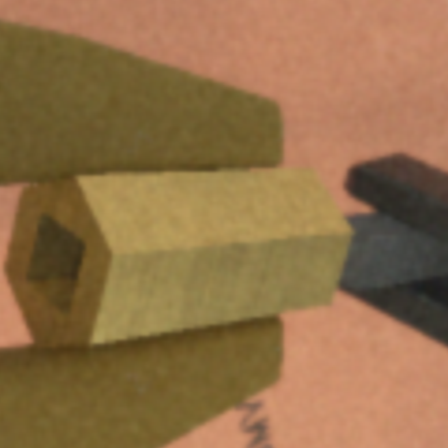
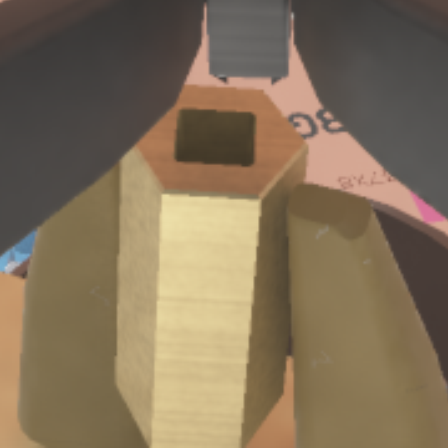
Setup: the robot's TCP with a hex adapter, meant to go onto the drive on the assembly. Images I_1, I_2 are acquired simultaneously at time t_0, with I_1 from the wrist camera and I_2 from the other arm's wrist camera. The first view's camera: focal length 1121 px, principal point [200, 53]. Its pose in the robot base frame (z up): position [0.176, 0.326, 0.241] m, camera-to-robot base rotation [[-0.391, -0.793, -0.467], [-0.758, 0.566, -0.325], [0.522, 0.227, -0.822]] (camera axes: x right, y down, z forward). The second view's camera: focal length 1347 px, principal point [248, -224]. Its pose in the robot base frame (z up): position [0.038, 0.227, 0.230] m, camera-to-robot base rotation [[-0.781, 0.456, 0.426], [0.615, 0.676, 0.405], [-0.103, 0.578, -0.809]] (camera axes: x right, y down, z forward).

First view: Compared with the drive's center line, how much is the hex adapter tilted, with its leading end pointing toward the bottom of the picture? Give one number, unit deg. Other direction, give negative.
1

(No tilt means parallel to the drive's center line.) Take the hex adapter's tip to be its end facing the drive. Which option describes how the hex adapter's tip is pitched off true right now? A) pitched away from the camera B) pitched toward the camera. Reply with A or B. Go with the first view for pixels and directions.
A

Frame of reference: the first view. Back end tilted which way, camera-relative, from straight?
Toward the camera.

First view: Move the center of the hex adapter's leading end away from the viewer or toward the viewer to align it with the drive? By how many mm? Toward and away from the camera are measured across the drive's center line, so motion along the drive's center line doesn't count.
2.4 mm away

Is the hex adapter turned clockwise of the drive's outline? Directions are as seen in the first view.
Yes.
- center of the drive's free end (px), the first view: [334, 254]
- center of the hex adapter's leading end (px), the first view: [295, 239]
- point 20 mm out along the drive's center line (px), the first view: [185, 276]
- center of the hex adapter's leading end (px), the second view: [215, 136]
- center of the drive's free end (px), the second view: [251, 63]
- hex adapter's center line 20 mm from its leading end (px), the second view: [204, 308]
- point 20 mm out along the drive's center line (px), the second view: [255, 230]
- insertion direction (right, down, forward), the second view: [-0.02, -0.86, -0.51]
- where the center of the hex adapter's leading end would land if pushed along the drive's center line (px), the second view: [212, 71]
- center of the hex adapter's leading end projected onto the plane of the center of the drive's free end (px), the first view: [346, 232]

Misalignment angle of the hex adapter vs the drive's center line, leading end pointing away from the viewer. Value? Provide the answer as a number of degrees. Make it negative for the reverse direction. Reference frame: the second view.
5

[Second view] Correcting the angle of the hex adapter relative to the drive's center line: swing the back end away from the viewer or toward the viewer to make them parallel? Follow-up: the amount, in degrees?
5° away
